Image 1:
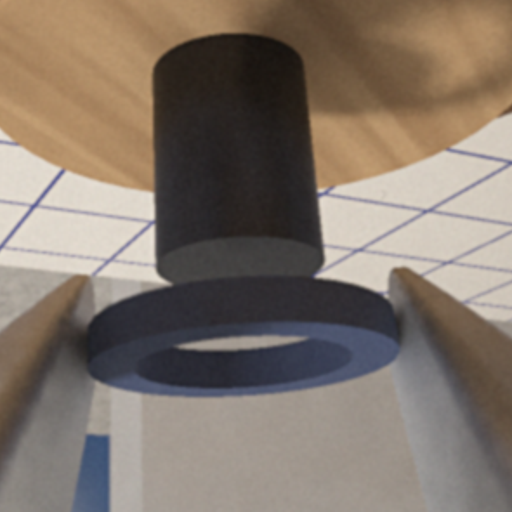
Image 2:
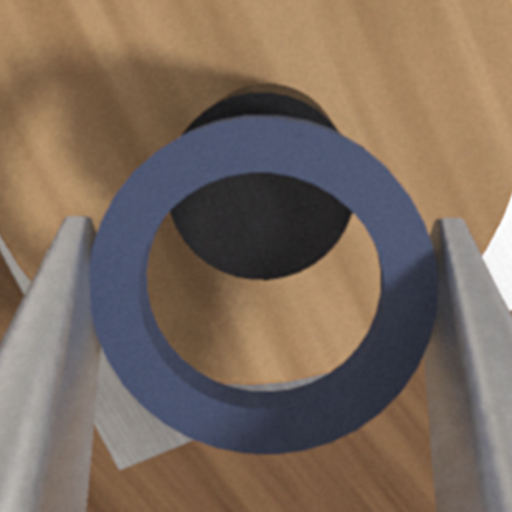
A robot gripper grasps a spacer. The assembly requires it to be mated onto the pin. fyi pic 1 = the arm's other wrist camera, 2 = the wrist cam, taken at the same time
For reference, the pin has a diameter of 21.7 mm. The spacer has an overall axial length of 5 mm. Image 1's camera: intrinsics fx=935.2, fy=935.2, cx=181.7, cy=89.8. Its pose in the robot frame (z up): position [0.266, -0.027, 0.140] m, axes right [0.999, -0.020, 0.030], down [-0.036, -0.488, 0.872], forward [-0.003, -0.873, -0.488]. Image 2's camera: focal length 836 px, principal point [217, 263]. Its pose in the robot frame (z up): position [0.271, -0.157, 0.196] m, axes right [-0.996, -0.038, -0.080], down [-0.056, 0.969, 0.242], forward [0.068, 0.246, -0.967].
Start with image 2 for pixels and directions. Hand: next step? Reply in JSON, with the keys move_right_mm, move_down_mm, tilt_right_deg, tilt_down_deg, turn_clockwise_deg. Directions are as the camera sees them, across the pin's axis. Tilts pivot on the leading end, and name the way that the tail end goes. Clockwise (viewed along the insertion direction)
{"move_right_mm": -0.5, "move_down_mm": -8.4, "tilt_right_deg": 1, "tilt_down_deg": 0, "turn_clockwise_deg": 0}
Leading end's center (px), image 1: [239, 322]
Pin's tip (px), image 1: [240, 266]
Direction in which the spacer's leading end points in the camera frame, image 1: [-0.05, -0.87, 0.49]
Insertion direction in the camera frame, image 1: [-0.03, -0.87, 0.49]
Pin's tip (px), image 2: [260, 188]
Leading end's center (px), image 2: [262, 282]
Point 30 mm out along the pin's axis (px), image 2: [249, 247]
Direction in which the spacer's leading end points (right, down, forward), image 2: [0.10, -0.24, 0.97]
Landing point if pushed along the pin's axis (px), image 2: [264, 260]
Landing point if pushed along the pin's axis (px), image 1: [235, 244]
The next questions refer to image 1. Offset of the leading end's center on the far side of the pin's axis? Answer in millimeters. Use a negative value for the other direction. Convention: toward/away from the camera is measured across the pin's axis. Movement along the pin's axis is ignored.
-8.4
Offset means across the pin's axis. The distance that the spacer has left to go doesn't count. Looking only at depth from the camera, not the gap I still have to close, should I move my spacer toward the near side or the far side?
Toward the far side.
